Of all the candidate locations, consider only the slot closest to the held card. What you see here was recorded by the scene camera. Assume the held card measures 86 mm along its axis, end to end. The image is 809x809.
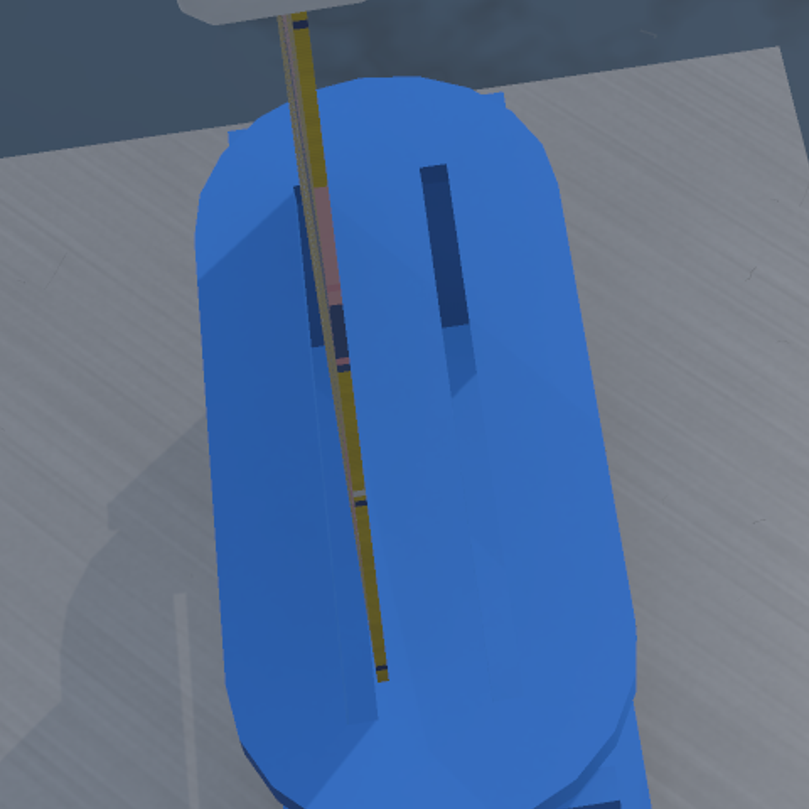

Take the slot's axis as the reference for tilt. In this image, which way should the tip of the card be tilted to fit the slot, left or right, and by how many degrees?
Right, 3 degrees
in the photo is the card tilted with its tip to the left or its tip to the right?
left
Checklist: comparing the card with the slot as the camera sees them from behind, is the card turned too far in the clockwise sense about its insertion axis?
No
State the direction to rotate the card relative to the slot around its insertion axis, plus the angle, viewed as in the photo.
clockwise, 2°
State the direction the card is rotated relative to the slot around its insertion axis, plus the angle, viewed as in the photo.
counterclockwise, 2°
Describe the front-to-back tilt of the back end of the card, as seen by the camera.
Leaning away from the camera
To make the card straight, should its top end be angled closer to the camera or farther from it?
It should be angled closer to the camera.
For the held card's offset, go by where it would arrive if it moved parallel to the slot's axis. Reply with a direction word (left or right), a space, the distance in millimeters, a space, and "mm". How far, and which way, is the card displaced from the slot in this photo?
right 1.1 mm
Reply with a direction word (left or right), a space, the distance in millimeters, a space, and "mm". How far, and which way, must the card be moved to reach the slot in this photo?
left 1.1 mm
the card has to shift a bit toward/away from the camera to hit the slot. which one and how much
toward, 0.6 mm
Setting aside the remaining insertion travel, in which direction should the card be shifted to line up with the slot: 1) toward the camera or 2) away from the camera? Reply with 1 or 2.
1
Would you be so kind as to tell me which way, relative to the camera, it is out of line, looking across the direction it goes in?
Away from the camera
